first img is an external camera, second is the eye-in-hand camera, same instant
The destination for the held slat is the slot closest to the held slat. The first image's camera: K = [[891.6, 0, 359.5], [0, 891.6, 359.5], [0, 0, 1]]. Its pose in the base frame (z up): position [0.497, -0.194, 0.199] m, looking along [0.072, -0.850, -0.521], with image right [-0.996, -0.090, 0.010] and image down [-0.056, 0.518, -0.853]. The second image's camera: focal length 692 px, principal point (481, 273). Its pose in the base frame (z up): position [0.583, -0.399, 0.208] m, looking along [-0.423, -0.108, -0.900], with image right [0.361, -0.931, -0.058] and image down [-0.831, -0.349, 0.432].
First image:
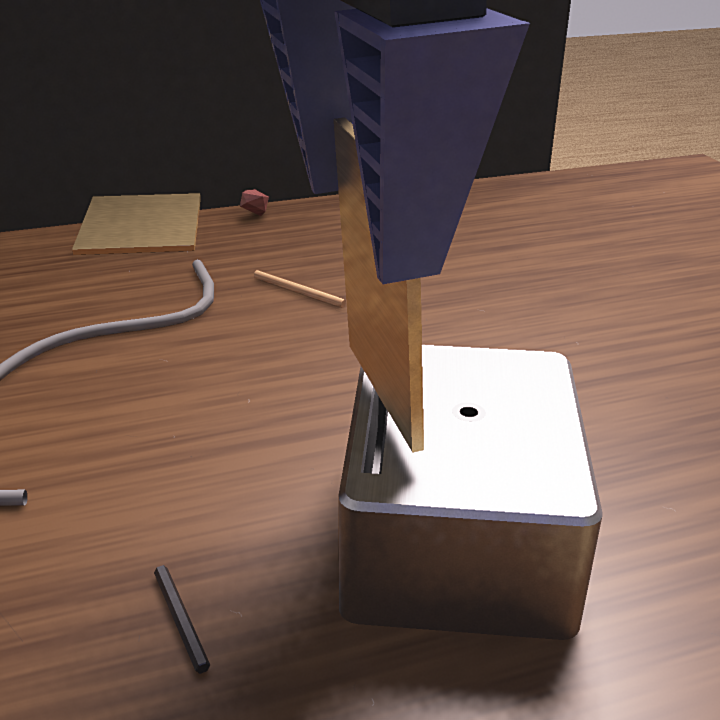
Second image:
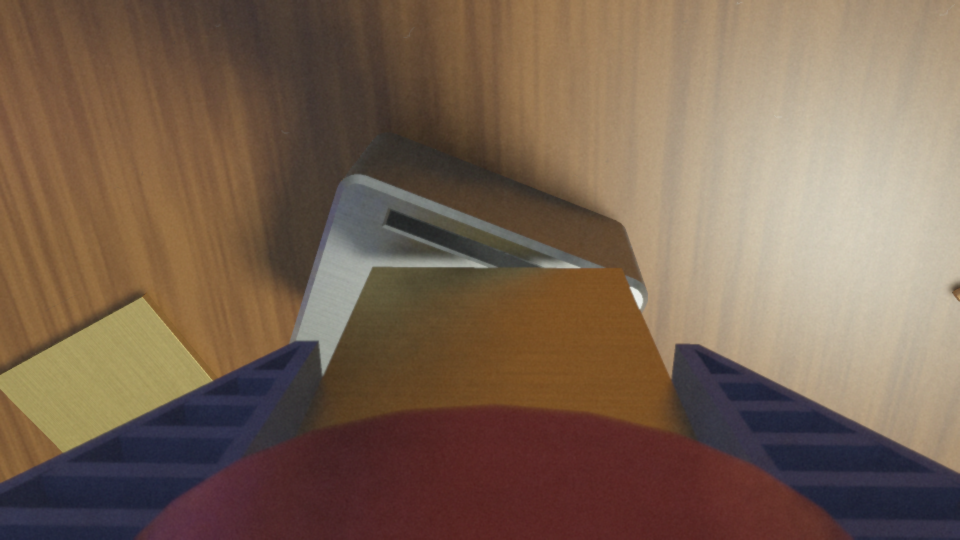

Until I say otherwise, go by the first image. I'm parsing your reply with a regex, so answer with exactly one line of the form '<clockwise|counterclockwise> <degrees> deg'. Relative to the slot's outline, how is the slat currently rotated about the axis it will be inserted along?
counterclockwise 21 deg
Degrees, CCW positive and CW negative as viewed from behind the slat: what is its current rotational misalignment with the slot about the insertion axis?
21°
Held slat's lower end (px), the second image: (496, 273)
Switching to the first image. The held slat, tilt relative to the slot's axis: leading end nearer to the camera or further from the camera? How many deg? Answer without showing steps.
Nearer, 1°
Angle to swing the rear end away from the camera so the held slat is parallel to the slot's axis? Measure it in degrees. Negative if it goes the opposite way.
-1
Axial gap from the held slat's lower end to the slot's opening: 5.5 mm
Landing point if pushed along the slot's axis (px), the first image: (383, 408)
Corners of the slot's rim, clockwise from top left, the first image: (379, 353), (392, 353), (379, 472), (363, 471)
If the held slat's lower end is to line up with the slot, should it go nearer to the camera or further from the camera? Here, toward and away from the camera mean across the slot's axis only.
Further
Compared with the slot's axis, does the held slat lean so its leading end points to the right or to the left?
Right
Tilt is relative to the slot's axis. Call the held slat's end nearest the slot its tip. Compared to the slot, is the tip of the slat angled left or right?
Right.
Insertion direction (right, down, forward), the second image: [0.06, -0.43, 0.90]
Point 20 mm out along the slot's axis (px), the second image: (500, 297)
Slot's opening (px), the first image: (379, 406)
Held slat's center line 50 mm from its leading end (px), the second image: (495, 372)
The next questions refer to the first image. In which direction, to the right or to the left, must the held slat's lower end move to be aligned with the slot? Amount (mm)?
Left, 1.2 mm
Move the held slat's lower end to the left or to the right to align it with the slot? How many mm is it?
Left, 1.2 mm
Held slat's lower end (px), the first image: (383, 394)
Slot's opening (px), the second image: (502, 262)
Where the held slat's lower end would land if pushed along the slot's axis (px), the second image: (497, 264)
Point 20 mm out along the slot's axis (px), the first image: (380, 351)
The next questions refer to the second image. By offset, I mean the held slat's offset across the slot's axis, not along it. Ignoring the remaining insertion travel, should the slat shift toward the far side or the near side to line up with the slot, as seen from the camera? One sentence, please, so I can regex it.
It should shift toward the near side.
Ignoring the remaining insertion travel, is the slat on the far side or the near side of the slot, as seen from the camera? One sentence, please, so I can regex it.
It is on the far side.
